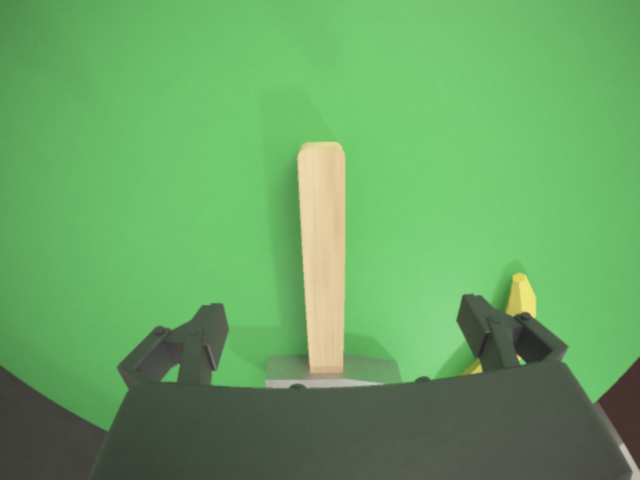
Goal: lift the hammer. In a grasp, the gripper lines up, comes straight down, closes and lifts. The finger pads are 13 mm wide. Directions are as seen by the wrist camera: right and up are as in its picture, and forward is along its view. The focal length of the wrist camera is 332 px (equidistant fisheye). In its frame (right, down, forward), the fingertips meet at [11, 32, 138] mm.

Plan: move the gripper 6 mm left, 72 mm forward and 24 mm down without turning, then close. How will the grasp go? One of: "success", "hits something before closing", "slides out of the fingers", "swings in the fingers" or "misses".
success

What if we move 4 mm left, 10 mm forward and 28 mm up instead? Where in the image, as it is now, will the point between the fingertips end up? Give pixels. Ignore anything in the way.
[334, 249]

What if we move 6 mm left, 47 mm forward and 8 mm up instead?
[328, 282]

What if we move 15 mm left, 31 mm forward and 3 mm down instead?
[312, 308]

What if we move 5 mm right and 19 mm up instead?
[357, 269]

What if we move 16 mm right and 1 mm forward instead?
[381, 313]

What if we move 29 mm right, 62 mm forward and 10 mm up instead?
[385, 275]

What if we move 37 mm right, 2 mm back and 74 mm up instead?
[428, 143]

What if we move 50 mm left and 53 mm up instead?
[228, 190]
